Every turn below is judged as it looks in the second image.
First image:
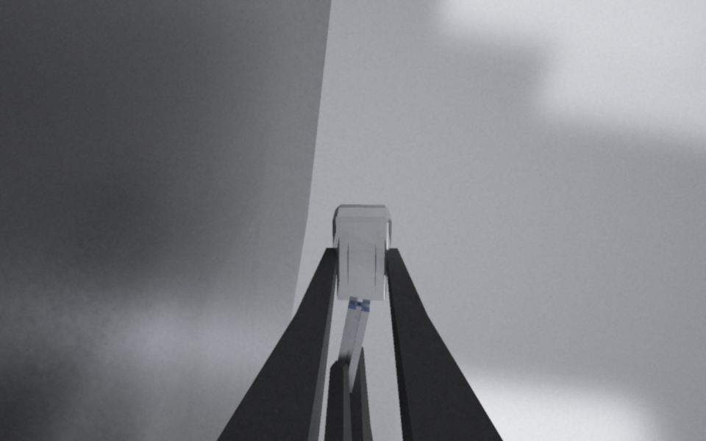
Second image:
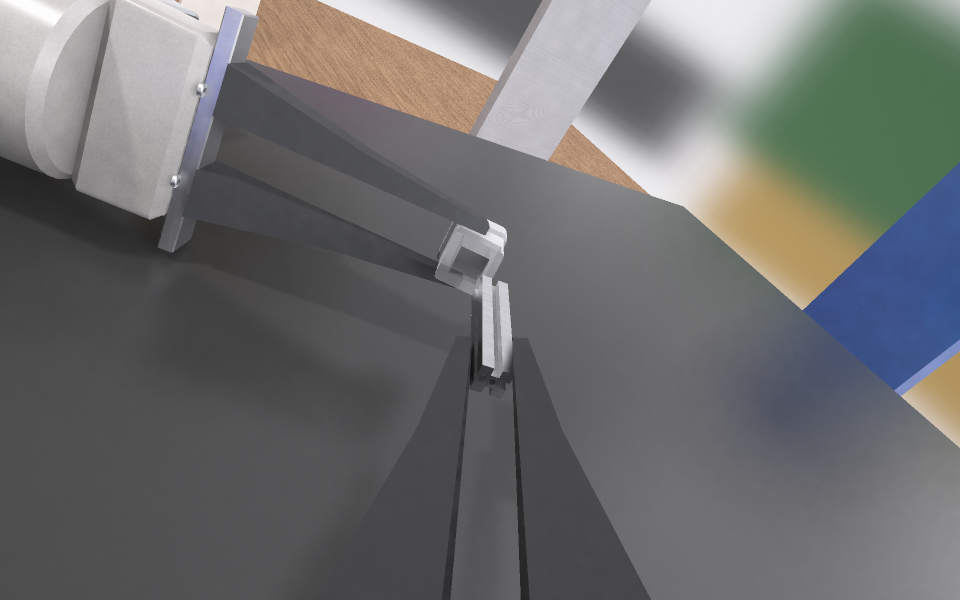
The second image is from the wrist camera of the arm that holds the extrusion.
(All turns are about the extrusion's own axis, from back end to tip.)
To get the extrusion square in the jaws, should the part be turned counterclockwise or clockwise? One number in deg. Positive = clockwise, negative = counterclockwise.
-22
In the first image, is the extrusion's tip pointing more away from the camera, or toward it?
toward
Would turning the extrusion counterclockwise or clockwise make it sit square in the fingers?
counterclockwise
